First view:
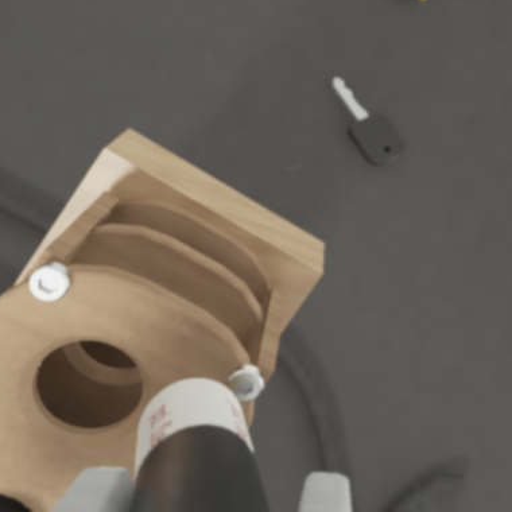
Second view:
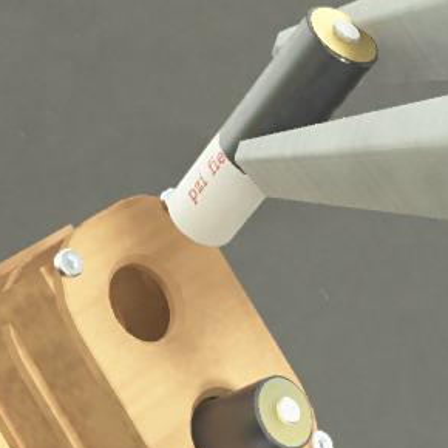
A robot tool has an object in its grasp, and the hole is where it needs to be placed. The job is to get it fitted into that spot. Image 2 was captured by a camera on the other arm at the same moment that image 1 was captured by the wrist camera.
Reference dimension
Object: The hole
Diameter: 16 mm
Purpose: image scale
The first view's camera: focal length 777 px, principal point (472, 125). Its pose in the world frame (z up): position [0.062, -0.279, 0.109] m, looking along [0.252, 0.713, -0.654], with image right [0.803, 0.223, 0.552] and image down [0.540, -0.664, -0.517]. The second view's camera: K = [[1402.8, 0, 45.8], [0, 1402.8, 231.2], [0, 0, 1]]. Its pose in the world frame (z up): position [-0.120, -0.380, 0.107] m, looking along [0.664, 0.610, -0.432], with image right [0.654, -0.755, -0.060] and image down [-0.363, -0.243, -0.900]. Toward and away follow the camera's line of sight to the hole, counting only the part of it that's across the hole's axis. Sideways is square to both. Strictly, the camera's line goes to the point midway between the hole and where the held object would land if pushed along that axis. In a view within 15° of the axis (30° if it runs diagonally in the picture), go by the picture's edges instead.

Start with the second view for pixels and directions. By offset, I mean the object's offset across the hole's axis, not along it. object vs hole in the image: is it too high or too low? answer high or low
high

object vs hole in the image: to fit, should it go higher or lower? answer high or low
low

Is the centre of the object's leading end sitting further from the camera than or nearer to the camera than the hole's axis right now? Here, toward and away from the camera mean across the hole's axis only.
Further

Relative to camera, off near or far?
Far

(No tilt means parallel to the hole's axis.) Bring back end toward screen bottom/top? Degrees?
Toward screen bottom, 17°

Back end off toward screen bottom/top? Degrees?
Toward screen top, 17°
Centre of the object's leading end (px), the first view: (191, 427)
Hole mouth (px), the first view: (85, 393)
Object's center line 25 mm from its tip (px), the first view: (198, 502)
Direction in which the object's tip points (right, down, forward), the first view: [-0.37, 0.01, 0.93]
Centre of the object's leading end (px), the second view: (199, 218)
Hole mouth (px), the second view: (147, 299)
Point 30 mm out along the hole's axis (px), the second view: (251, 243)
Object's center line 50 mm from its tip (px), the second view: (343, 34)
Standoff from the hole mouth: 0.0086 m
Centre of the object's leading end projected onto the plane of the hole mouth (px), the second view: (171, 235)
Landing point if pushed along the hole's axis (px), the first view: (201, 395)
